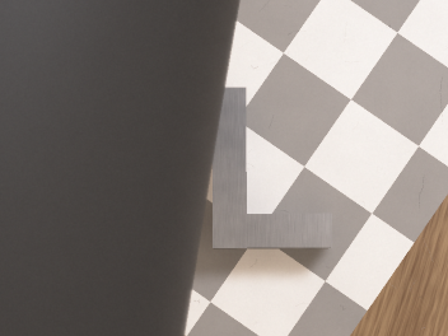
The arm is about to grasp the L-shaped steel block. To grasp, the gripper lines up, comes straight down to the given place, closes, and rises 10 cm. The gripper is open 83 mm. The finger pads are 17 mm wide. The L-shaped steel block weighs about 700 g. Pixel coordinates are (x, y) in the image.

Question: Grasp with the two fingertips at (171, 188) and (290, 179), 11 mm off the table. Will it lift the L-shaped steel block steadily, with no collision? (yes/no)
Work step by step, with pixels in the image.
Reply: Way in: clear.
The fingers overlap it by 12 mm from their tips.
Width at the pads: 24 mm
Once gripped, the pads press on it head-on.
Weight: about 700 g
Center of mass: (249, 191), 15 mm horizontally from the middle of where it's gripped
The pads can hold that.
Answer: yes
